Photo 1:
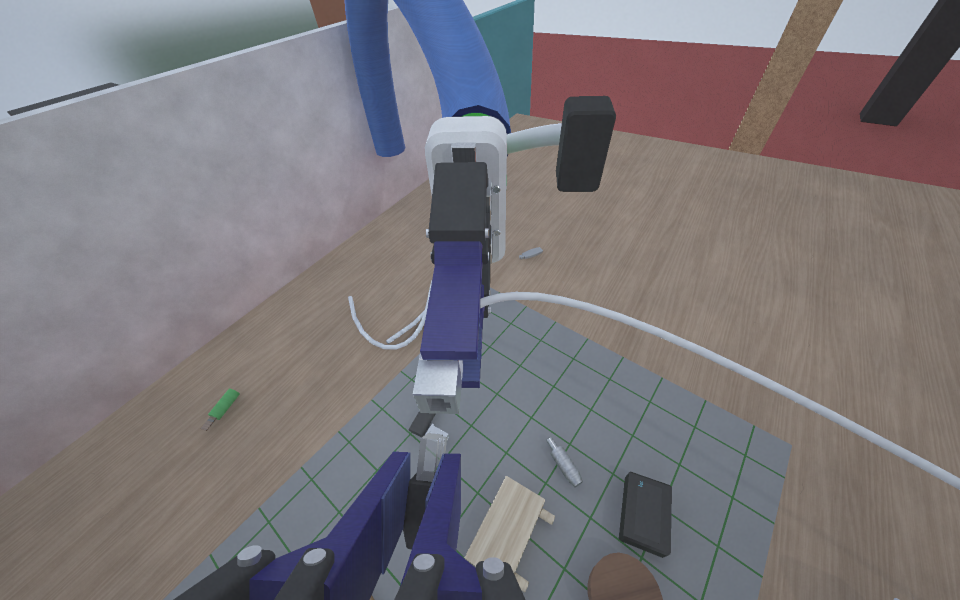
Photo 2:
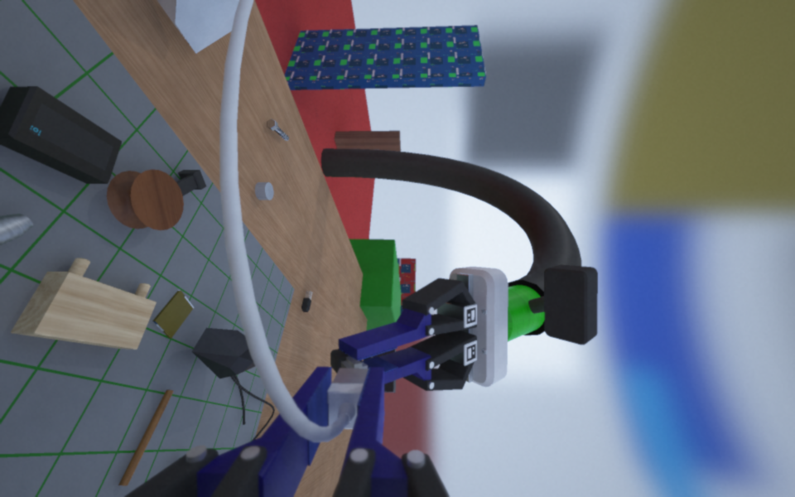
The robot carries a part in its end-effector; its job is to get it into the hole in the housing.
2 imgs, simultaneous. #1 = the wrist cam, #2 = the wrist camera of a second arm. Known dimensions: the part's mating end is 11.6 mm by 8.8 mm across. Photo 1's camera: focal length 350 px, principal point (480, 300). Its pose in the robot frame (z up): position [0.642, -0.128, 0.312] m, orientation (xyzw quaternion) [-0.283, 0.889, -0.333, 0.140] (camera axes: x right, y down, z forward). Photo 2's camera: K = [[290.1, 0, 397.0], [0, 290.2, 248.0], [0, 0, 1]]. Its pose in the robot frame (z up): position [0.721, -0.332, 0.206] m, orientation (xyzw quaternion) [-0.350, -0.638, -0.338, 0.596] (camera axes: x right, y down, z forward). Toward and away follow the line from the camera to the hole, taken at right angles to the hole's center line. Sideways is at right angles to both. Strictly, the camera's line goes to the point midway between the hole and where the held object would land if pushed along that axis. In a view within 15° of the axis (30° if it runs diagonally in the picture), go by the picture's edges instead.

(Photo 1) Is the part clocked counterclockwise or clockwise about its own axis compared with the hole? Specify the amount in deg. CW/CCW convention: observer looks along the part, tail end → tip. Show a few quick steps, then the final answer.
Across its tip, its midline runs from (421, 434) to (443, 437)
Matched to the hole, that would run from (421, 434) to (443, 437)
So it's rolled about 0°
Answer: 0°

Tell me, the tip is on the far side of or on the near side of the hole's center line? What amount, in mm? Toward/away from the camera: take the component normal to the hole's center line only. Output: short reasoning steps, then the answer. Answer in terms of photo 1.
Photo 1: tip at (432, 436), hole at (436, 405)
Photo 2: tip at (358, 373), hole at (356, 383)
Let g be the gap along the axis, d the offset away from photo 1's camera, and s the offset to the right in photo 1
s ≈ -0.1 mm
In photo 1 it looks 11.8 mm out along the axis: 0.92 g + 0.4 d = 11.8
In photo 2 it looks -1.2 mm across the axis (right is positive): -0.86 d - 0.52 s = -1.2
Solving: g = 12.2 mm, d = 1.5 mm
Answer: far side, 1.5 mm

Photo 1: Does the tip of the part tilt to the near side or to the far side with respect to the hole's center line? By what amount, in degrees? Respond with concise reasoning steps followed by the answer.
If it were straight, the part would be seen about 71° from end-on
It's seen about 101° from end-on
Its tail end leans 101 - 71 = 30° to the far side, so its tip points to the near side
Answer: near side, 30°
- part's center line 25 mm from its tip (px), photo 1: (424, 505)
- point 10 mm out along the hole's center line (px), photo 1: (433, 429)
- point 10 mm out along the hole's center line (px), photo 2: (360, 374)
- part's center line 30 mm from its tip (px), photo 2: (343, 358)
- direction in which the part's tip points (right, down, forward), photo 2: [0.46, -0.04, -0.89]
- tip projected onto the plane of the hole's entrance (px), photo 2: (354, 384)
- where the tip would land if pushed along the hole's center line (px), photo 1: (436, 406)

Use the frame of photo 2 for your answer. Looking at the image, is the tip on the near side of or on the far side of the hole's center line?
far side

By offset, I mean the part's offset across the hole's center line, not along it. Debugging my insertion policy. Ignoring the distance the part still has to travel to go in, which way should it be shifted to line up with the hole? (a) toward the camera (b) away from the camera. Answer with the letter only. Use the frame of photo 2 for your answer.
a
